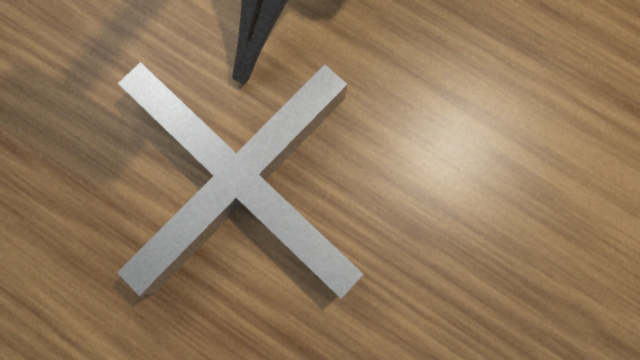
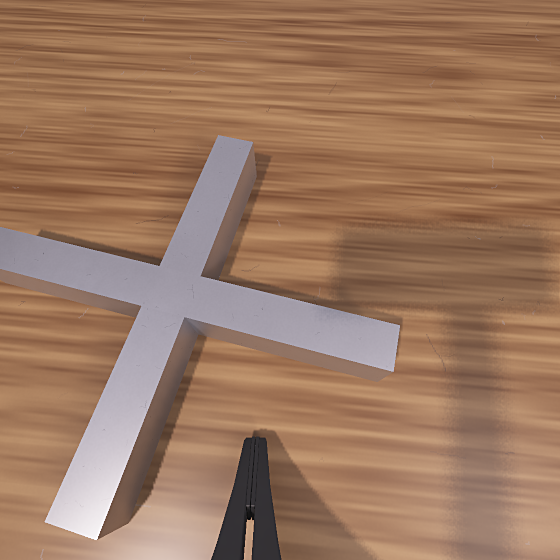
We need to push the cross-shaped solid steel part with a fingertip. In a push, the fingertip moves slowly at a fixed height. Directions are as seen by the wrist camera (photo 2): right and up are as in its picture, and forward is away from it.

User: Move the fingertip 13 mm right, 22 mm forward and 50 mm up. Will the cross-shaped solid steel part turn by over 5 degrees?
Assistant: Yes
